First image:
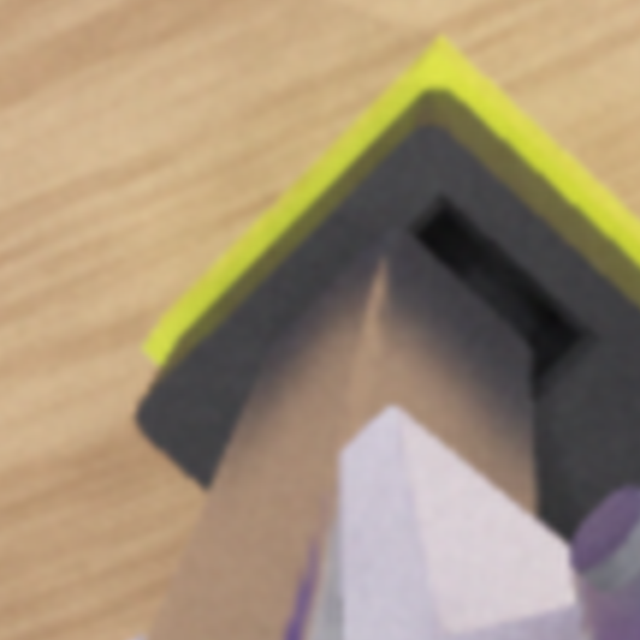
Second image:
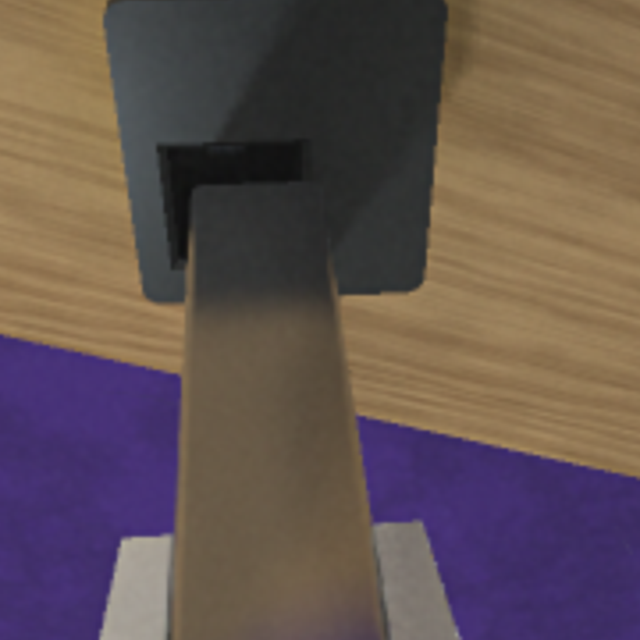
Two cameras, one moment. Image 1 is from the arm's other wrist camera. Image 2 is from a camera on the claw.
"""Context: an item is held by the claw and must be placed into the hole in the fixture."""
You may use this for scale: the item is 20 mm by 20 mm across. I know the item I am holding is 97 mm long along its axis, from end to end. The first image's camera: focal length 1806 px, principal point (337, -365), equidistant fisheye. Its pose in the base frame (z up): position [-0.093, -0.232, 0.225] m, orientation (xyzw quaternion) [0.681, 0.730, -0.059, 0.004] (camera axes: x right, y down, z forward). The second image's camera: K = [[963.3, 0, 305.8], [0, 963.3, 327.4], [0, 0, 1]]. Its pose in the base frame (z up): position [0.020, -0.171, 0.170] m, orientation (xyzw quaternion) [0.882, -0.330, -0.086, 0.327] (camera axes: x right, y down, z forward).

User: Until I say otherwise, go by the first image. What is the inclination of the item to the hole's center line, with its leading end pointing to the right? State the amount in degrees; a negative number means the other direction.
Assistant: 0
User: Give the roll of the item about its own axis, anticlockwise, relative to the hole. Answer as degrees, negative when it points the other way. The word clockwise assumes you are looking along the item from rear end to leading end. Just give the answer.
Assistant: 0
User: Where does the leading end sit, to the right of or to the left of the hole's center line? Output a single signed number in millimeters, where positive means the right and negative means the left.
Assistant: -4.7
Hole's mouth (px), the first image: (445, 343)
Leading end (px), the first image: (398, 351)
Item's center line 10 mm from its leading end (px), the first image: (392, 381)
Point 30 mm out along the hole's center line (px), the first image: (435, 443)
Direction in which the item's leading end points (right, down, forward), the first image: [0.09, 0.08, 0.99]
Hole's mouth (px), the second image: (238, 207)
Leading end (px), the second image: (259, 238)
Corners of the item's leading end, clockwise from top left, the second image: (190, 186), (322, 180), (322, 286), (200, 291)
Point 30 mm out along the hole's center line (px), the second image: (240, 327)
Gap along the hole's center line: 3.5 mm
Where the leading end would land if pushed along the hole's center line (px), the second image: (258, 226)
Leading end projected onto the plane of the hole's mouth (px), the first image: (400, 341)
